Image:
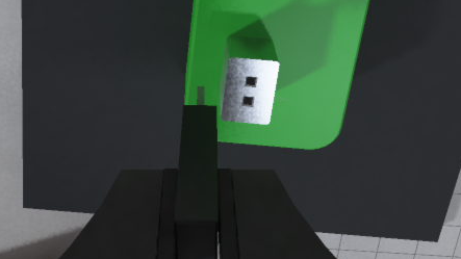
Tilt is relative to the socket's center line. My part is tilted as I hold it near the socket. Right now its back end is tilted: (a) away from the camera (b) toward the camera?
a
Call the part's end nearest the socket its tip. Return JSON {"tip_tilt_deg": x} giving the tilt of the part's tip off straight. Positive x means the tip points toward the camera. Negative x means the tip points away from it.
{"tip_tilt_deg": 3.7}
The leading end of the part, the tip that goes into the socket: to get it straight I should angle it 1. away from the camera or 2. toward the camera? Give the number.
1
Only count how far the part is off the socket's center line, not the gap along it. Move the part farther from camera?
Yes
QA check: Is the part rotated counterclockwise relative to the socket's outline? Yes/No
Yes
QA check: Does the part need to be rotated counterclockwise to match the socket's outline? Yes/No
No
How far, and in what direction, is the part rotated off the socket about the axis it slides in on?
5.7 degrees counterclockwise
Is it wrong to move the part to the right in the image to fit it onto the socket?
No
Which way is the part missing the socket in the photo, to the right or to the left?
It's missing it to the left.
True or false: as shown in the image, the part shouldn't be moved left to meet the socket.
True
